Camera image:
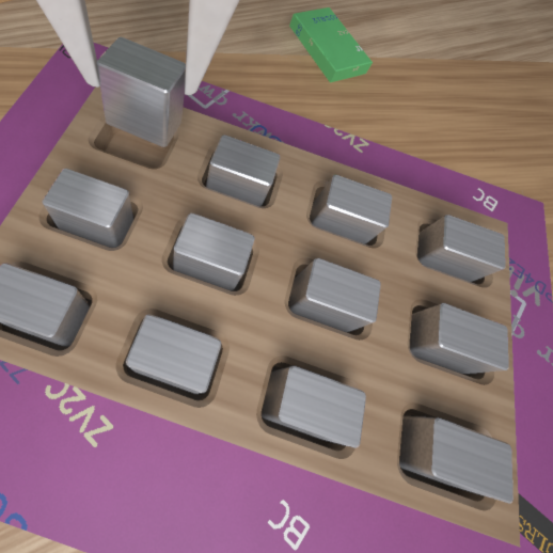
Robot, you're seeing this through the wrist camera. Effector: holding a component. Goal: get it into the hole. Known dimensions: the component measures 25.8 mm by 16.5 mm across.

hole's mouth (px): (134, 136)
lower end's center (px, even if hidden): (144, 122)
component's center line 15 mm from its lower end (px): (143, 91)
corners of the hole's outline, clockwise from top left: (112, 107), (176, 131), (158, 167), (89, 143)
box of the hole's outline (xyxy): [89, 107, 176, 167]
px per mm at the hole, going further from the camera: 1.9
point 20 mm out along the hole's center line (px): (130, 101)
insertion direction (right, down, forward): [-0.14, 0.40, 0.91]
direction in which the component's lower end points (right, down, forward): [-0.17, 0.44, 0.88]
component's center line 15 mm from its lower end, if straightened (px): (141, 92)
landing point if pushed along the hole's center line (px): (146, 142)
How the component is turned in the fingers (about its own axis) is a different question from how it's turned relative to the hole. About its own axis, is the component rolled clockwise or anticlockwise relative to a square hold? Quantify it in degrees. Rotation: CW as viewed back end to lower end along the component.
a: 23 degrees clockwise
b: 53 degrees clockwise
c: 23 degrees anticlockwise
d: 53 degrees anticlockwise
a
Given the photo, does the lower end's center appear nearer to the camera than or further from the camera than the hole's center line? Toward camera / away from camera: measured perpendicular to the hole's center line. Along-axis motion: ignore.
nearer
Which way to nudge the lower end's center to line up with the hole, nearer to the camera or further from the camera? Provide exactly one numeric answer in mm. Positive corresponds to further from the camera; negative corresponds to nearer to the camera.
+3.5
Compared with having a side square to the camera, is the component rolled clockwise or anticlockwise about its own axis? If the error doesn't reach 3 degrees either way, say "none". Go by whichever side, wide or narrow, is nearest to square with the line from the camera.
clockwise
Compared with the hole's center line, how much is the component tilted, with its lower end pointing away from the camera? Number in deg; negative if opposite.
-3
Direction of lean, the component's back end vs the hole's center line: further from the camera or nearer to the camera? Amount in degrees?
further, 3 degrees
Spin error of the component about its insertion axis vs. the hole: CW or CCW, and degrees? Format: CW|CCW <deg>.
CW 3
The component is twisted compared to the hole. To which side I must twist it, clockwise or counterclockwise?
Counterclockwise
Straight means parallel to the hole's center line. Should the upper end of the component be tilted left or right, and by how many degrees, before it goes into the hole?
Left, 3 degrees
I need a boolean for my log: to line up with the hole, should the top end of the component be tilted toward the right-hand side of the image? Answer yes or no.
no
